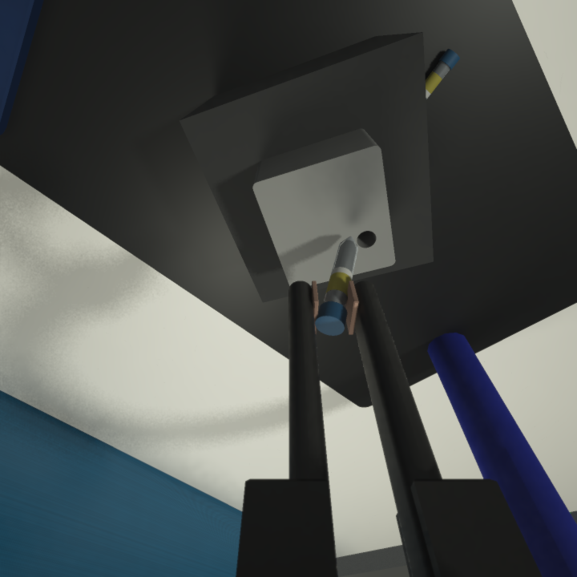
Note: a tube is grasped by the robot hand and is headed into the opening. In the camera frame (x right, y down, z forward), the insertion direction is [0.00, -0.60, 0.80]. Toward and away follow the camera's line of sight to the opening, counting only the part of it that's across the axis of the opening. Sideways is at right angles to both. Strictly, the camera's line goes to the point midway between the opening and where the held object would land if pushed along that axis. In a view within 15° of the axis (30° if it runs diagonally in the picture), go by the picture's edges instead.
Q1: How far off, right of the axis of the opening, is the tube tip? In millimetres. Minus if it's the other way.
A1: -8.6
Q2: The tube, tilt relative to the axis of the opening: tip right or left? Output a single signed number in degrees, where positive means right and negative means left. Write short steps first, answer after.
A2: Tip at (350, 238)
50 mm back along its center line: (336, 296)
If it were straight, that would be at (366, 288)
The difference has a component of 31.1 px left
At about 2.11 px/mm, that's 31.1 / 2.11 = 14.7 mm
Its rear end leans asin(14.7 / 50) = 17° that way, so its tip points right
Answer: 17
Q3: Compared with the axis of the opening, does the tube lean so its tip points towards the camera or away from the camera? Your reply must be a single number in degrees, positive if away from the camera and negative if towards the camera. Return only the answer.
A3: 0
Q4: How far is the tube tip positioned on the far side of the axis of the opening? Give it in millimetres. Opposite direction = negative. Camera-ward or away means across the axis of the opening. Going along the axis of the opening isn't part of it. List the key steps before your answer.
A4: Tip at (350, 238), opening at (366, 239)
Gap along the axis ≈ 8.0 mm
Pushed straight in, it lands at (348, 231)
Its miss has a component of 13.5 px towards the camera
Scale that way ≈ 1.4 px/mm
Offset = 13.5 / 1.4 = 9.6 mm
Answer: -9.6
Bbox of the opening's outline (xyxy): [356, 230, 376, 247]
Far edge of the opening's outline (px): (369, 247)
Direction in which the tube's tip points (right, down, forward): [0.27, -0.68, 0.69]
